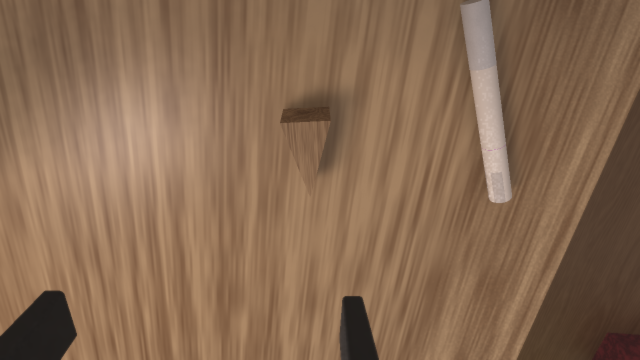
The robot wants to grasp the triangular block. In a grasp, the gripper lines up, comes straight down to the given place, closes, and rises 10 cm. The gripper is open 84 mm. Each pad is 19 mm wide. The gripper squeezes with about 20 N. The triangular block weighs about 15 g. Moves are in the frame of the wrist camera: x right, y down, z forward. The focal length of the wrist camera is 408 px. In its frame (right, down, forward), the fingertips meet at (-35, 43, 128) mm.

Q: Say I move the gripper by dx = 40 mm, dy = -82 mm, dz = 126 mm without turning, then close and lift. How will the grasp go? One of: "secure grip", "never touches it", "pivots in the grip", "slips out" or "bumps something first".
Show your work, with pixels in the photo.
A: Open fingertips: (259, 115) and (394, 119)
Their height above the table: 28 mm
Way in: clear.
The fingers overlap it by 3 mm from their tips.
Width at the pads: 30 mm
Once gripped, the pads press on it head-on.
Weight: about 15 g
Center of mass: (307, 140), 15 mm horizontally from the middle of where it's gripped
The pads can hold that.
Answer: secure grip
